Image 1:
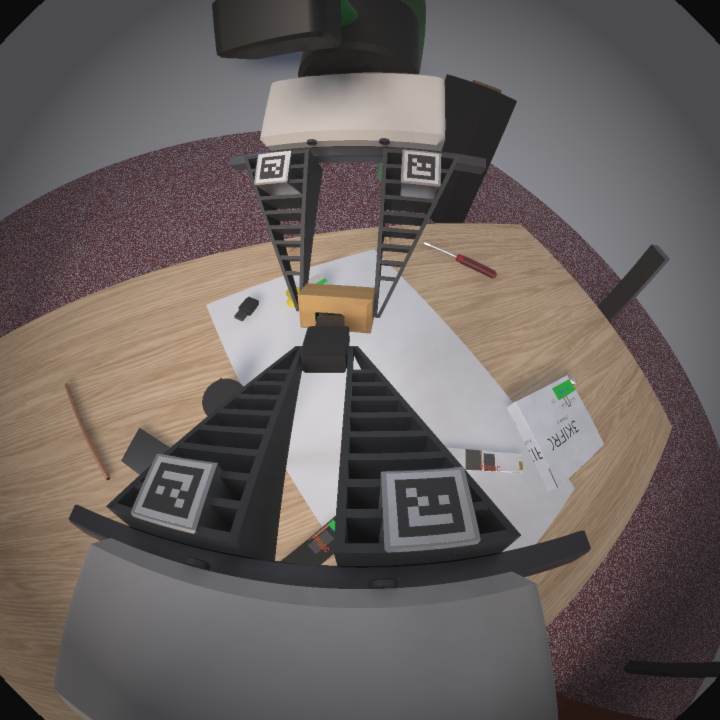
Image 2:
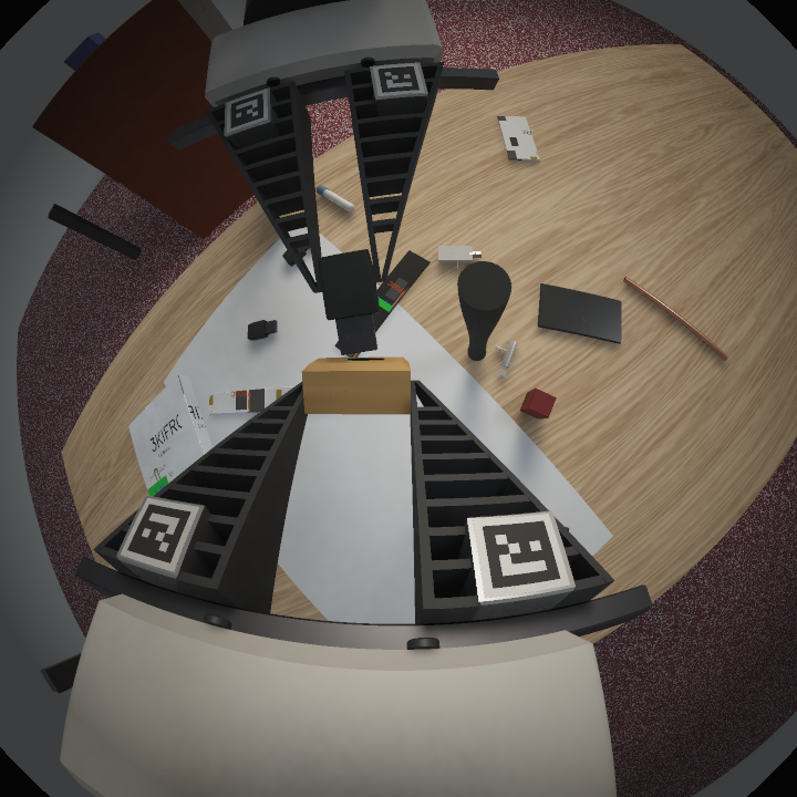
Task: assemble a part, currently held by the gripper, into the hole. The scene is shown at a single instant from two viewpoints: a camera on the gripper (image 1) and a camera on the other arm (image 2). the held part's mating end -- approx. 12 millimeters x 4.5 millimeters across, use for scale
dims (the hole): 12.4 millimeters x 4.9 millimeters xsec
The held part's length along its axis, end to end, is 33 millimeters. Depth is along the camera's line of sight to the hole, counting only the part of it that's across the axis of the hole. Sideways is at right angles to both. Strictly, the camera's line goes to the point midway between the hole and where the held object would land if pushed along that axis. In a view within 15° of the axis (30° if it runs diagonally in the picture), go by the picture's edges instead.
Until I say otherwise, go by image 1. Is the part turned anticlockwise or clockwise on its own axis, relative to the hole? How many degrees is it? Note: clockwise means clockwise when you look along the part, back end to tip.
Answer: 1° anticlockwise
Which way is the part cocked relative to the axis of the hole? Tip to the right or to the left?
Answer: left
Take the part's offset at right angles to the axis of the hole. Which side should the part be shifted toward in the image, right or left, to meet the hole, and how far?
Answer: Left, 1.3 mm
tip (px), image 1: (331, 319)
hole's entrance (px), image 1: (328, 318)
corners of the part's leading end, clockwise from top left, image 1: (317, 315), (344, 315), (344, 324), (318, 324)
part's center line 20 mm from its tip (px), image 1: (326, 344)
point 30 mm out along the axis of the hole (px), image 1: (310, 356)
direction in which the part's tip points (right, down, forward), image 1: [0.00, -0.60, 0.80]
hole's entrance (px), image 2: (365, 359)
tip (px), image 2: (359, 351)
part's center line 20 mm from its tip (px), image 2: (350, 292)
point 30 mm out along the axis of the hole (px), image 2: (364, 269)
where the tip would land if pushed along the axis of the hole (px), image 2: (359, 359)
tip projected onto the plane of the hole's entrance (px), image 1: (332, 317)
